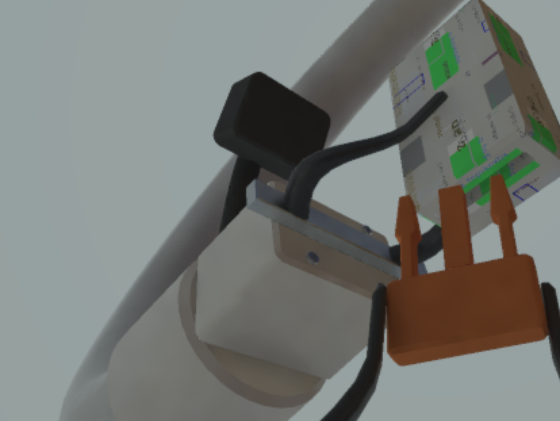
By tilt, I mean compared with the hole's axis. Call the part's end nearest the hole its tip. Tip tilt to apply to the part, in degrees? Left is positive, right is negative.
+5°
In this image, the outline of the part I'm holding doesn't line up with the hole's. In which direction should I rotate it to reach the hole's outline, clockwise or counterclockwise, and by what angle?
Counterclockwise, 27°.
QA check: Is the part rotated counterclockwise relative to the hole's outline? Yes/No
No
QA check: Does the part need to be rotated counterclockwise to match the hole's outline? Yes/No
Yes
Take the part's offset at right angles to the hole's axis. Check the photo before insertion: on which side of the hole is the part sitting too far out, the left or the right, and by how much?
The left, 11.7 mm
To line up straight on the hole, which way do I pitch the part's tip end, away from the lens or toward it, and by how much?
Away from the lens, 2°
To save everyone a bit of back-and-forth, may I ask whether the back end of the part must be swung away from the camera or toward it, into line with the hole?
Toward
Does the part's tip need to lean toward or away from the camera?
It needs to lean away from the camera.
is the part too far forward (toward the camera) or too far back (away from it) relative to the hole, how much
too far forward, 27.4 mm
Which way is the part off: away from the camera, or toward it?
toward
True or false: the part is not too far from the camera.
True
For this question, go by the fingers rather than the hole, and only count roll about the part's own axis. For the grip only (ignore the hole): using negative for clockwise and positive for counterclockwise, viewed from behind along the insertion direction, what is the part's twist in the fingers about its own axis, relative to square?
14°
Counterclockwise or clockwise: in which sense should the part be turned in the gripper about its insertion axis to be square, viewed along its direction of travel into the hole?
Clockwise
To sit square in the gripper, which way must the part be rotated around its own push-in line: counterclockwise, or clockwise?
It must be rotated clockwise, by 14 degrees.
